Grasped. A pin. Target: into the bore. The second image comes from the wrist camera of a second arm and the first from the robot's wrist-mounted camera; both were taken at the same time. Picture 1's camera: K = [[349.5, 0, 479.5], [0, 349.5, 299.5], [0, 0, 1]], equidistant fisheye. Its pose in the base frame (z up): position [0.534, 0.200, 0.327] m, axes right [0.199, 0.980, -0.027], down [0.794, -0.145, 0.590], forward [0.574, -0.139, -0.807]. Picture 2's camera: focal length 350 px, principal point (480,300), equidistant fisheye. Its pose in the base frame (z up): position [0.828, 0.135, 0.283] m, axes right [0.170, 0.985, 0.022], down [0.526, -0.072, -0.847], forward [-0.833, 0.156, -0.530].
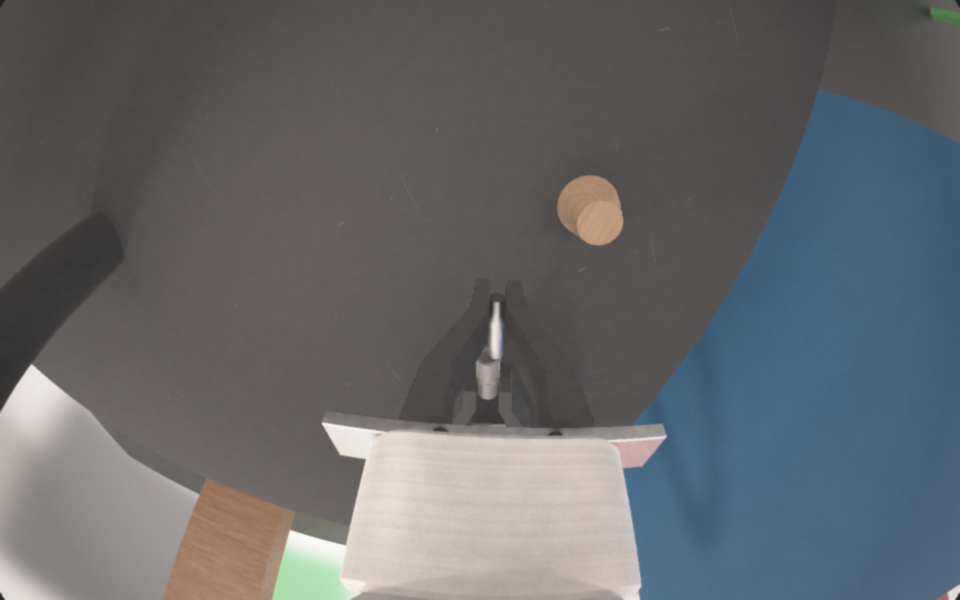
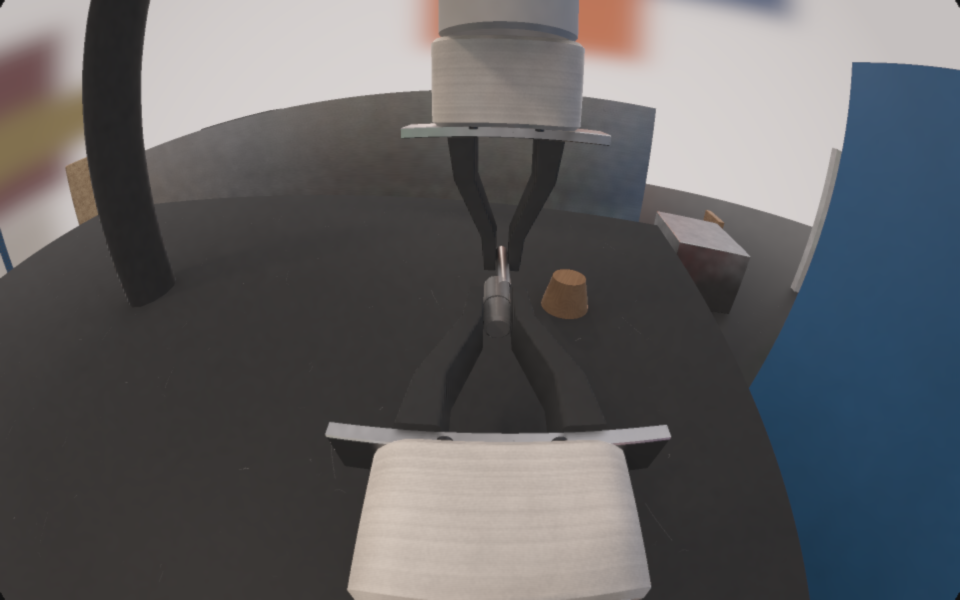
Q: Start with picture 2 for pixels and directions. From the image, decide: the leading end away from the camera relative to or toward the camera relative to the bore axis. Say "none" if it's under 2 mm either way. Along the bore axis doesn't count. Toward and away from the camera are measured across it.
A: none

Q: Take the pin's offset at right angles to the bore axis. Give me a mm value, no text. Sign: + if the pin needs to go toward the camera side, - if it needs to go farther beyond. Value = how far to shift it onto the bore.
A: 1.1

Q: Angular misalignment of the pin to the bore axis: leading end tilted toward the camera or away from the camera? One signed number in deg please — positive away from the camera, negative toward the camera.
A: 0
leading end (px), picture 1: (495,353)
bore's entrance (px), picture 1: (488,356)
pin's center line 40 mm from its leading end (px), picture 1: (497,298)
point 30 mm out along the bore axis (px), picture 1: (488,316)
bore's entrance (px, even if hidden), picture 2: (496,286)
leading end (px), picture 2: (504,286)
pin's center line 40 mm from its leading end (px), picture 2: (501,251)
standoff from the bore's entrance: 1.1 mm
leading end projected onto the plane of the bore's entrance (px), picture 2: (504,287)
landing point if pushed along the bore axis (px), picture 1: (495,355)
